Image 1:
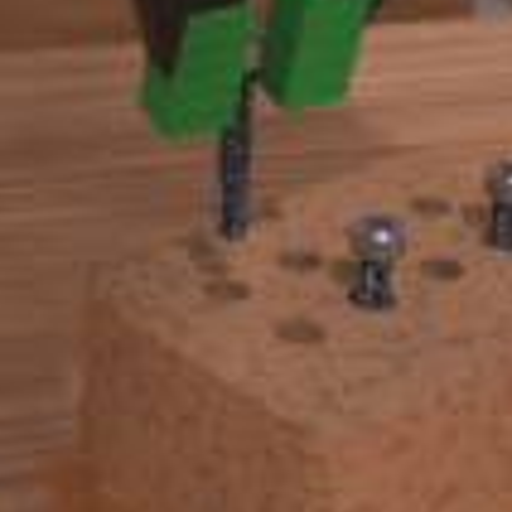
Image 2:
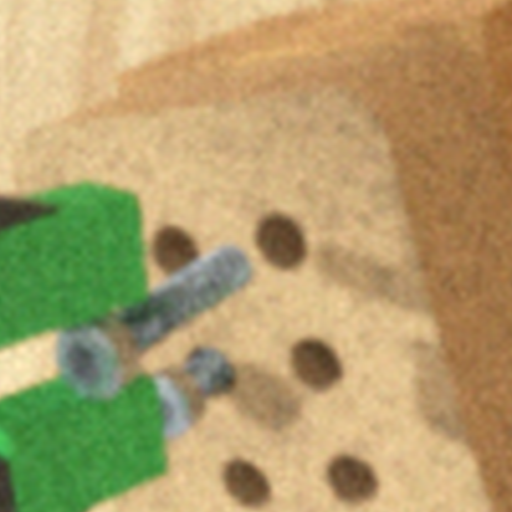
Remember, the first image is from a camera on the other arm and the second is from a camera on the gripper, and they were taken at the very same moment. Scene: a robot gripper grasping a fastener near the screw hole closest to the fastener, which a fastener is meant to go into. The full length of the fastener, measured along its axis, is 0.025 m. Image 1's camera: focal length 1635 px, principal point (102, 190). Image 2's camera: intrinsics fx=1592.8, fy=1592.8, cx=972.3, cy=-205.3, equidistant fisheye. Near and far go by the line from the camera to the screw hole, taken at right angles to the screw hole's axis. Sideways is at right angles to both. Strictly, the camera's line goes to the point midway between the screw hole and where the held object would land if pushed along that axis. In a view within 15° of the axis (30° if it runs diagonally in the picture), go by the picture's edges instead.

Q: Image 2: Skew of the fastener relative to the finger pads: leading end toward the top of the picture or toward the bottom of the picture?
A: up

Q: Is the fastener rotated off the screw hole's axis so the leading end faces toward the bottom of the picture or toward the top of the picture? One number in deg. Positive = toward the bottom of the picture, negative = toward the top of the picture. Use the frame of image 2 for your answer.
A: 0.1

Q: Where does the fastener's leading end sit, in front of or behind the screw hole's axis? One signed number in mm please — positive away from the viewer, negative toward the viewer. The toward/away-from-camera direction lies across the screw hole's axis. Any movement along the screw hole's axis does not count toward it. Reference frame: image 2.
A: 0.4

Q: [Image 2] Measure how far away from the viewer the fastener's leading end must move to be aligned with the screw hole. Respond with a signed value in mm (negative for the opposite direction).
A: -0.4

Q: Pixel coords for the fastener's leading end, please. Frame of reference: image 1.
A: (230, 234)

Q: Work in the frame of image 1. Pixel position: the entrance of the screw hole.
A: (226, 290)

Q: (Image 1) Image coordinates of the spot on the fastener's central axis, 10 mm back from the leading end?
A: (234, 155)

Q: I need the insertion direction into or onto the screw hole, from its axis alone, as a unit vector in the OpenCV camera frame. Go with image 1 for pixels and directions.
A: [-0.01, 0.90, 0.44]

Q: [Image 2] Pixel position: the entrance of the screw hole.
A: (281, 242)

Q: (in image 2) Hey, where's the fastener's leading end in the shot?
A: (235, 264)

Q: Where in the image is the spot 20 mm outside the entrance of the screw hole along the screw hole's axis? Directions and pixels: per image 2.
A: (173, 314)

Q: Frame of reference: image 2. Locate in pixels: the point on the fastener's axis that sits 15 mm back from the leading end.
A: (148, 321)

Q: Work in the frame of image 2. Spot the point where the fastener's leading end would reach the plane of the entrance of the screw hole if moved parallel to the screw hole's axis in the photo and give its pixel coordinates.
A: (274, 238)

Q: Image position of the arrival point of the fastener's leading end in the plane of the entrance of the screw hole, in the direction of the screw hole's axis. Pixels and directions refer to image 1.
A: (227, 293)
